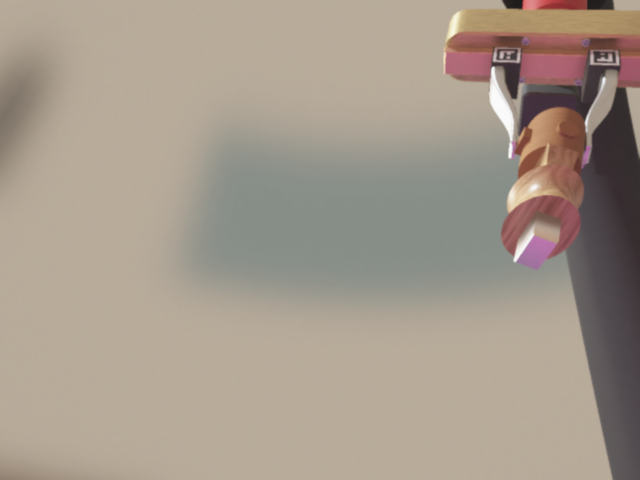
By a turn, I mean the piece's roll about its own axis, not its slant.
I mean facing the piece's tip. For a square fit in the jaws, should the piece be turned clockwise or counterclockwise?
counterclockwise
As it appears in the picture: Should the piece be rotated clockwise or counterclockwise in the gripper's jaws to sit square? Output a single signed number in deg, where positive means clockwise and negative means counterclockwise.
-17
